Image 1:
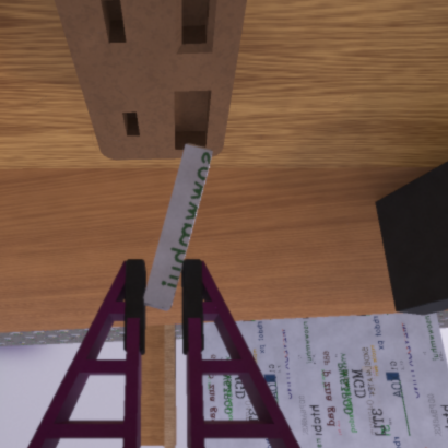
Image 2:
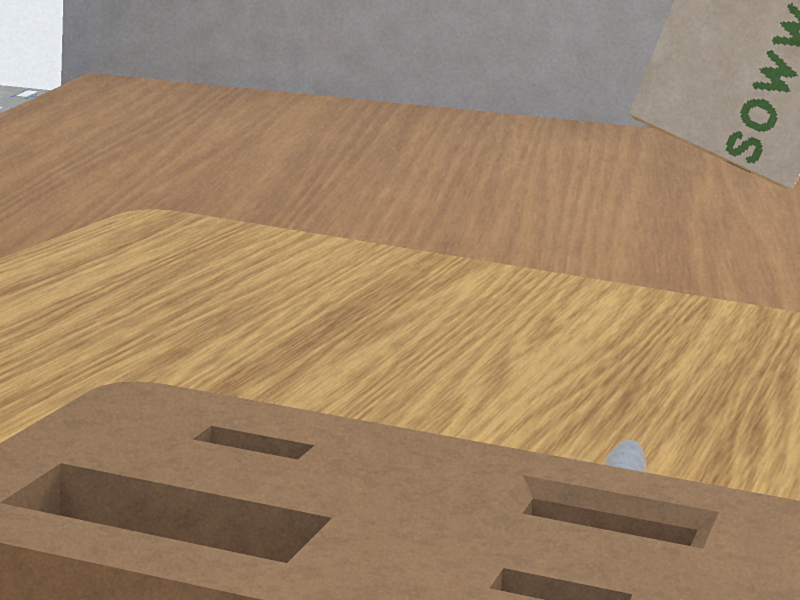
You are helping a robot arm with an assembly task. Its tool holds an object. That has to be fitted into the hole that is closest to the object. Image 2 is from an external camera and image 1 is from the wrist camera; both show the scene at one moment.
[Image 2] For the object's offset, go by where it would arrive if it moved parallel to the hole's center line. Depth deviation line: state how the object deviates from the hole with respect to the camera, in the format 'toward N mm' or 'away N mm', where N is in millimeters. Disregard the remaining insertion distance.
toward 1 mm
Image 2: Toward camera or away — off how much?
1 mm toward the camera.
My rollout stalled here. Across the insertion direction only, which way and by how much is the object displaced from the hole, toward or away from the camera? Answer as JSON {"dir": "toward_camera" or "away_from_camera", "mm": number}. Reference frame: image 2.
{"dir": "toward_camera", "mm": 1}
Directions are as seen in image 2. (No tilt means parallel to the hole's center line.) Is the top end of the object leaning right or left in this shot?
Right.
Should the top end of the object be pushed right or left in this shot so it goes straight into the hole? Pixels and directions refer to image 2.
Left.
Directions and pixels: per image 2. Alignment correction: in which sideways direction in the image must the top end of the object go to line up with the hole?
Left
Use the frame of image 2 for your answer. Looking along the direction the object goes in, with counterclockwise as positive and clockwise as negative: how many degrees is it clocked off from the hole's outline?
-2°
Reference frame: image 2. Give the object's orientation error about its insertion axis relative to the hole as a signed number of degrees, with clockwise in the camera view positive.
2°
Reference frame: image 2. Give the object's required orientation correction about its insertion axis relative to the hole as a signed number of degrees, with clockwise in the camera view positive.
-2°
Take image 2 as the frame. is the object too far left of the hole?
no
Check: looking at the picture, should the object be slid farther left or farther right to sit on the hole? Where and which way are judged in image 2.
Farther left
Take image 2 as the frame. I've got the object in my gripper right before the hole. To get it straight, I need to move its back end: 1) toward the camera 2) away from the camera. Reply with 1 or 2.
2
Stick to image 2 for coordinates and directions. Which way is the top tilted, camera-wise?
Toward the camera.
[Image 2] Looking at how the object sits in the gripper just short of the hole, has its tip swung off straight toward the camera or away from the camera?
Its tip has swung 19° away from the camera.
